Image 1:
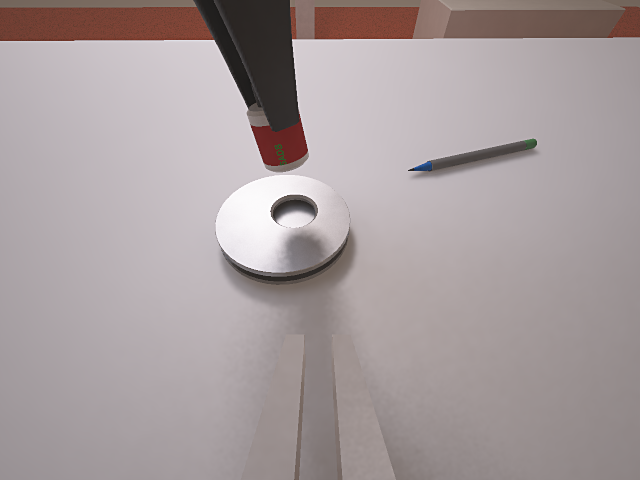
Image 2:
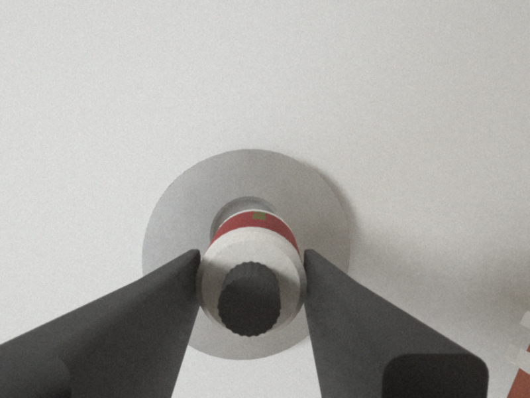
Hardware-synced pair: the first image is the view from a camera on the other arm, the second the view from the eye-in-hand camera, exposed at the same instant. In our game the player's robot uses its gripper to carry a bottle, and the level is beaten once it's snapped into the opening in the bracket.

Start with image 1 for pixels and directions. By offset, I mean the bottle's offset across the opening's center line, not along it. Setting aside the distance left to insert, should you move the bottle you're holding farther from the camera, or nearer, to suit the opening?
Nearer

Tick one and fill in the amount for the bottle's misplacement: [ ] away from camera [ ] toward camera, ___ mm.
Away from camera, 6.1 mm

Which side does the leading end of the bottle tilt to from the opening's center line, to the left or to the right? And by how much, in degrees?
right, 10°

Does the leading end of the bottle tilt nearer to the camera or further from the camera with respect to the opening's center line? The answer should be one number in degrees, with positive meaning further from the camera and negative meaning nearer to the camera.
-12

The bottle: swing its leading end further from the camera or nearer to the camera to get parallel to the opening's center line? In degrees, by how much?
further, 12°
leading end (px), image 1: (287, 162)
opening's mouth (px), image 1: (294, 210)
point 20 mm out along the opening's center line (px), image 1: (292, 190)
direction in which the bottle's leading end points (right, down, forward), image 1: [0.20, 0.75, 0.64]
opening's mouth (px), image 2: (248, 235)
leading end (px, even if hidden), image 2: (254, 249)
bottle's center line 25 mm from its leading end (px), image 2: (252, 272)
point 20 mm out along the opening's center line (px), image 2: (258, 242)
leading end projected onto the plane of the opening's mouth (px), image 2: (235, 234)
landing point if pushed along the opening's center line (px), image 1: (291, 204)
